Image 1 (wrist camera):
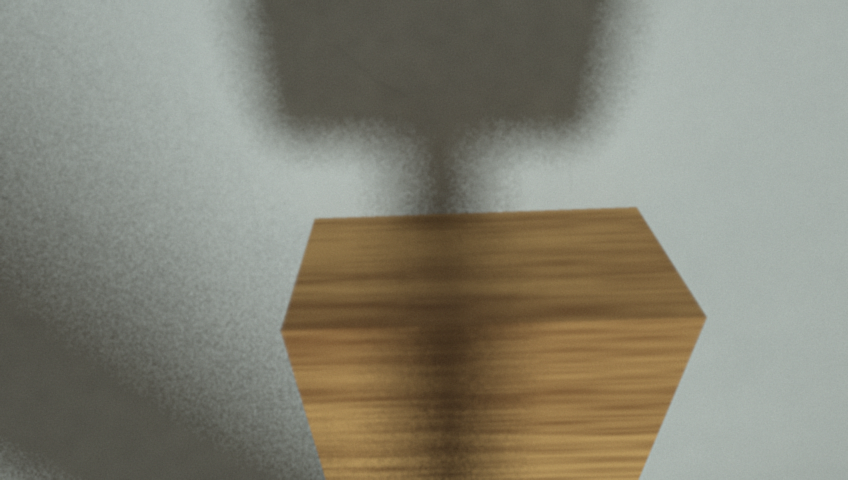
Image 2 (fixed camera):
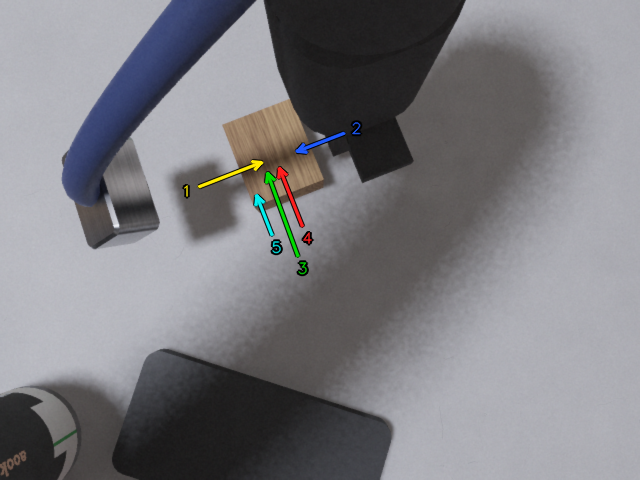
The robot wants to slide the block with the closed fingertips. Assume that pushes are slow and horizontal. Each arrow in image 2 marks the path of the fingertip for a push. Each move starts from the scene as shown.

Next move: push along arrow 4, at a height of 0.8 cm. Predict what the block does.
It slides along with almost no turn.

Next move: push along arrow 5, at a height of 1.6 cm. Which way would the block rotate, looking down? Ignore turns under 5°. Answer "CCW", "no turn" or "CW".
CW
